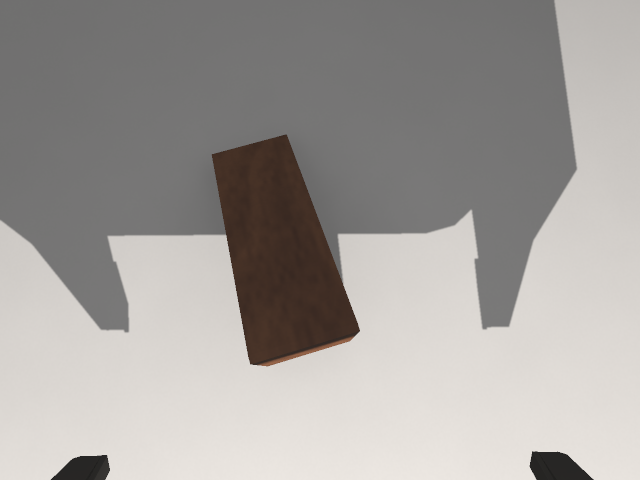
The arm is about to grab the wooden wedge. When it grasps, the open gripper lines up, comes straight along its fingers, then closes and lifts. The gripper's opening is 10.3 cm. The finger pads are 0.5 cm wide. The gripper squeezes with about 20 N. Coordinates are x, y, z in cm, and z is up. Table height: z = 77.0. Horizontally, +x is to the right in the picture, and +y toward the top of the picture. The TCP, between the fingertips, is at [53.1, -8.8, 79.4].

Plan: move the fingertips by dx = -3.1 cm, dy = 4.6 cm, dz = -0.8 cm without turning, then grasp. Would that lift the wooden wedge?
Yes.

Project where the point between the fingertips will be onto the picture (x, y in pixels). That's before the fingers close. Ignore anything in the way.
[213, 279]

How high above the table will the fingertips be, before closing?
1.6 cm
